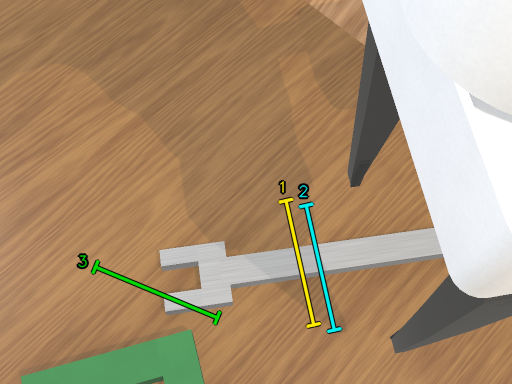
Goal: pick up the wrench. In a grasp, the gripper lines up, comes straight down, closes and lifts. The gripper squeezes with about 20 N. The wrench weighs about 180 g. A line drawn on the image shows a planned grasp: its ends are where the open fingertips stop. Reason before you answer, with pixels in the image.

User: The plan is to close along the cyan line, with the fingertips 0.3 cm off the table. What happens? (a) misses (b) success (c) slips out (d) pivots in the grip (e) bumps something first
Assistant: Open fingertips: (306, 205) and (334, 330)
Way in: clear.
The fingers overlap it by 0.6 cm from their tips.
Width at the pads: 1.3 cm
Once gripped, the pads press on it head-on.
Weight: about 180 g
Center of mass: (315, 260), 0.2 cm horizontally from the middle of where it's gripped
The pads can hold that.
Answer: b
